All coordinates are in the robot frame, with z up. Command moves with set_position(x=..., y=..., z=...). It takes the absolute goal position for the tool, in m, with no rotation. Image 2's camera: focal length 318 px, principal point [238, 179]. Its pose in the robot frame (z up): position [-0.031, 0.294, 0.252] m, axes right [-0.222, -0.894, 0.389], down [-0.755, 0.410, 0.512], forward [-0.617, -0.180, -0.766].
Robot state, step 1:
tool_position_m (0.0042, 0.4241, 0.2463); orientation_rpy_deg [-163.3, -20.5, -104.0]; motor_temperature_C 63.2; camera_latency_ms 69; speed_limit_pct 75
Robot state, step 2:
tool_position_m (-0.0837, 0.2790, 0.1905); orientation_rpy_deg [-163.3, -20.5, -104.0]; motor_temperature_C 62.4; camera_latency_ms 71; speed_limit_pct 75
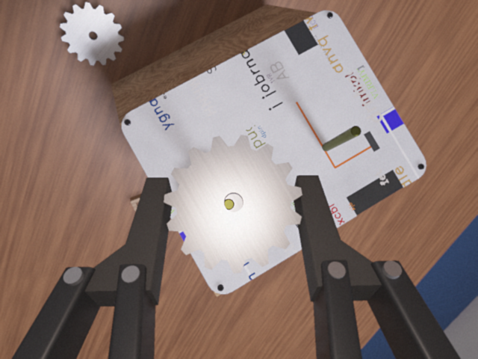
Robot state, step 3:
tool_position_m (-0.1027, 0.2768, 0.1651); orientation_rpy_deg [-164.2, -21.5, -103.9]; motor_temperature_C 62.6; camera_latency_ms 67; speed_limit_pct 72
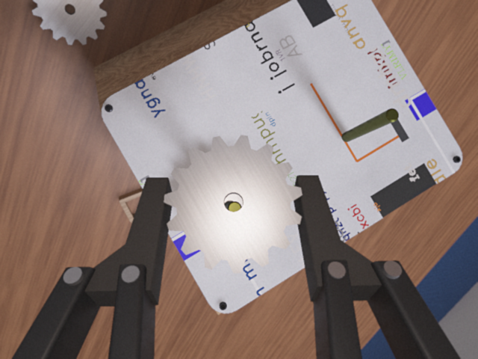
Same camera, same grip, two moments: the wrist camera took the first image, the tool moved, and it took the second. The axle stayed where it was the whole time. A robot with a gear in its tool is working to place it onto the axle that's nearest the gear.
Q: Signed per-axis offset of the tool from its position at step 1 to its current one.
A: (-0.1069, -0.1473, -0.0812)
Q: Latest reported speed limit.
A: 72%
